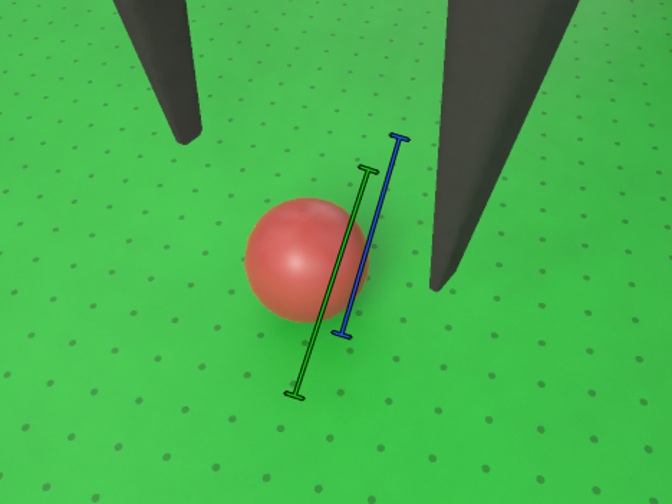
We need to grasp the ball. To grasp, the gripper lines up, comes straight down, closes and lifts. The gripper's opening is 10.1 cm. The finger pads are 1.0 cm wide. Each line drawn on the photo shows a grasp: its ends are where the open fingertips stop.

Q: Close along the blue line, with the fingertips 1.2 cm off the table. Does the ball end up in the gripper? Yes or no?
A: No
